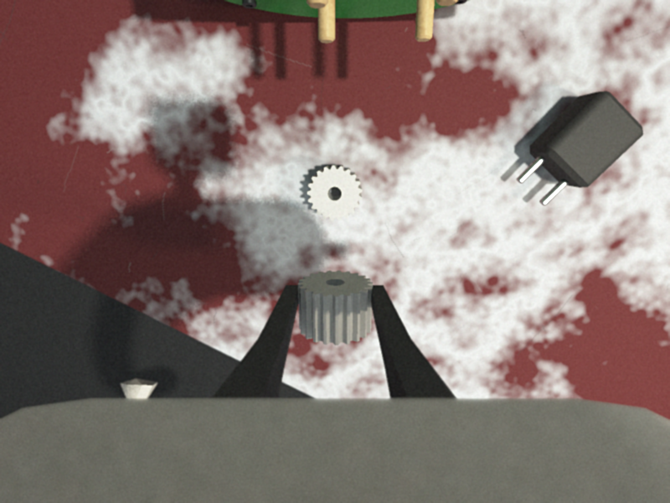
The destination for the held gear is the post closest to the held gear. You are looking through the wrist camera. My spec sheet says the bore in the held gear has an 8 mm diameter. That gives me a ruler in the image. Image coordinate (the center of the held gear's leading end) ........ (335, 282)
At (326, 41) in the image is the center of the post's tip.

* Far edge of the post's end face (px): (326, 43)
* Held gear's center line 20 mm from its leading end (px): (335, 326)
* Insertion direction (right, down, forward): [0.00, -0.97, -0.26]
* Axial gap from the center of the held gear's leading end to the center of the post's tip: 90 mm
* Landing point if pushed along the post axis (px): (335, 41)
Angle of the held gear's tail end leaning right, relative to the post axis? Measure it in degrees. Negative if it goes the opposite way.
0
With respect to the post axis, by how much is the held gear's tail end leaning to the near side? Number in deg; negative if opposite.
0
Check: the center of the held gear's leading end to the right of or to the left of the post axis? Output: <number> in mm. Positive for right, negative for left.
3
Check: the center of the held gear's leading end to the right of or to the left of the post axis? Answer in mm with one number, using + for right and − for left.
3
